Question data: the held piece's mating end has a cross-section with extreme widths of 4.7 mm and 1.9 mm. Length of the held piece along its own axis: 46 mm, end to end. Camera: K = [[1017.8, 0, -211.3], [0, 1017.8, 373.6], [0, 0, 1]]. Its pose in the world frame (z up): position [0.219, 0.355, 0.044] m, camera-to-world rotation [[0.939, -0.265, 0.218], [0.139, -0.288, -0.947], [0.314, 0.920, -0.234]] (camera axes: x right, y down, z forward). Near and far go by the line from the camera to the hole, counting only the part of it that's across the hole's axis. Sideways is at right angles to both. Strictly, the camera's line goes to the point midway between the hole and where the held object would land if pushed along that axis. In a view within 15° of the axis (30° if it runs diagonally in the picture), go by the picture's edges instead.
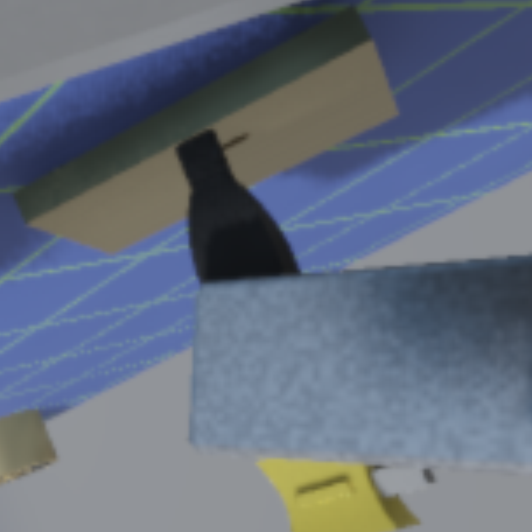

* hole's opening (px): (227, 145)
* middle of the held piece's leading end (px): (194, 139)
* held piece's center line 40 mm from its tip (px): (332, 480)
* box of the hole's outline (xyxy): [206, 133, 249, 156]
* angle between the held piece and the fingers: 69 degrees
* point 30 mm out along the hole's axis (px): (335, 370)
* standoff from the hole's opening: 1.3 mm
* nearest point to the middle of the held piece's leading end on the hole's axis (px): (232, 154)
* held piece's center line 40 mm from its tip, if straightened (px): (352, 475)
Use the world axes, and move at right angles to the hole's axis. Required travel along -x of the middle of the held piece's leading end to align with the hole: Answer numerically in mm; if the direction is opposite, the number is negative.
-10.3
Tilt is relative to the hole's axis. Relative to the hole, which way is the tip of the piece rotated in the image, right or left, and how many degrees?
Right, 3 degrees
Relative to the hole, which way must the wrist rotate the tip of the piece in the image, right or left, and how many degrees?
Left, 3 degrees
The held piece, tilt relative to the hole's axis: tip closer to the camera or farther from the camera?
farther
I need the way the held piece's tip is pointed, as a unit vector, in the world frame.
[0.08, -0.03, -1.00]
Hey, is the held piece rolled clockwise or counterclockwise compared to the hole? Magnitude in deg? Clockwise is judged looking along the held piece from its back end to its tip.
Unclear from this view: probably between 1 degree counterclockwise and 37 degrees counterclockwise. A closer look or another angle would help.
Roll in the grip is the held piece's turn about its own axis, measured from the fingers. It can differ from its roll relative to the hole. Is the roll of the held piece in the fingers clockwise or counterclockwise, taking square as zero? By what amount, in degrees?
Unclear from this view: probably between 23 degrees clockwise and 13 degrees counterclockwise. A closer look or another angle would help.
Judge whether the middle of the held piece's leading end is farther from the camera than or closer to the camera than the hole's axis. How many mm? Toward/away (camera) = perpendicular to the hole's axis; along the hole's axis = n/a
closer, 12.7 mm
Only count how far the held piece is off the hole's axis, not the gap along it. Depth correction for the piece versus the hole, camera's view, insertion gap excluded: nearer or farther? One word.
farther
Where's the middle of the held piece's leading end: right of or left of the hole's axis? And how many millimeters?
left, 2.9 mm
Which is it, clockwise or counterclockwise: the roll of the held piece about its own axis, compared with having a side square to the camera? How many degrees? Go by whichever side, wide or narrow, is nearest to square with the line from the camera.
Unclear from this view: probably between 7 degrees counterclockwise and 43 degrees counterclockwise. A closer look or another angle would help.
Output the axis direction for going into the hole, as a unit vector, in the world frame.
[0.00, 0.00, -1.00]
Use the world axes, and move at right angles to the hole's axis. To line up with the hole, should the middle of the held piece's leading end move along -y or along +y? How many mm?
-y, 8.0 mm
